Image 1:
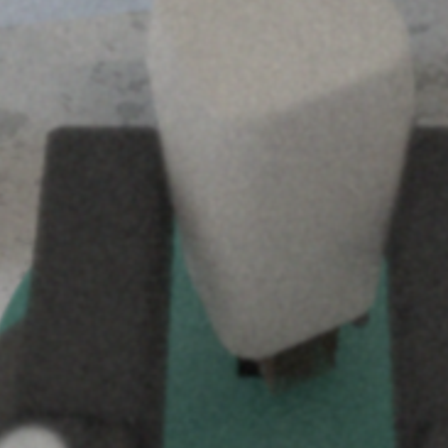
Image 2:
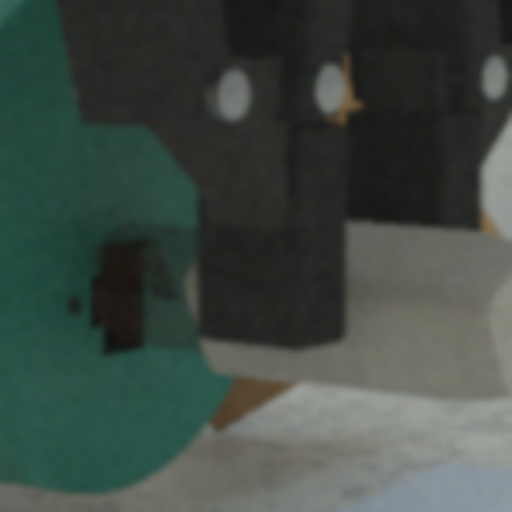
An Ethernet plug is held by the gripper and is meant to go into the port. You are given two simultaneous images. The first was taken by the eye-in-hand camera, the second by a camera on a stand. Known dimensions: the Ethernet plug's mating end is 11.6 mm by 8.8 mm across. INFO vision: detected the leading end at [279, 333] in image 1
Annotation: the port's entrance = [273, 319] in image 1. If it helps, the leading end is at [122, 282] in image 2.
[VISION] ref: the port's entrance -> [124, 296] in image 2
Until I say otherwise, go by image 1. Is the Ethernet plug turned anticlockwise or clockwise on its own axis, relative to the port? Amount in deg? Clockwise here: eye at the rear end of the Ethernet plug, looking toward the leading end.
Anticlockwise, 25 degrees

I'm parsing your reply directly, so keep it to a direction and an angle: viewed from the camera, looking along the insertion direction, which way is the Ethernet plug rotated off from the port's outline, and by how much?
counterclockwise 25°

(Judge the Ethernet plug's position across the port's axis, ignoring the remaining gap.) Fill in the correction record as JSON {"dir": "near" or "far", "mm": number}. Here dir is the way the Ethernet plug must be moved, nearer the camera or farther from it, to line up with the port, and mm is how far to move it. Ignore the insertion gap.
{"dir": "far", "mm": 1.8}

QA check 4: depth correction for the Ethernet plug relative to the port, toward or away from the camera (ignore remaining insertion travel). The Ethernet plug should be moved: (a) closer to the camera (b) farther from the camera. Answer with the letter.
b

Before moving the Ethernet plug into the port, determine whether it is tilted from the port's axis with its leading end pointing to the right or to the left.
Left

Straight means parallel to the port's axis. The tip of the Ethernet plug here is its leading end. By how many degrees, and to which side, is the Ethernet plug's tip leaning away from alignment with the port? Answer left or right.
2 degrees, left

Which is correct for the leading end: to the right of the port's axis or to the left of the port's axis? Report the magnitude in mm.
Right, 0.5 mm

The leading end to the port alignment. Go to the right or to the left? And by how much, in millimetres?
Left, 0.5 mm
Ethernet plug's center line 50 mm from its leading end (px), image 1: [279, 27]
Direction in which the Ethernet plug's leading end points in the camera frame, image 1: [0.00, 0.46, 0.89]
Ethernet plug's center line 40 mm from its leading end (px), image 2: [432, 313]
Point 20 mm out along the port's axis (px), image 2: [274, 311]
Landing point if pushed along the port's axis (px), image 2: [120, 282]
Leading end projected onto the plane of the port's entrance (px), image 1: [279, 334]
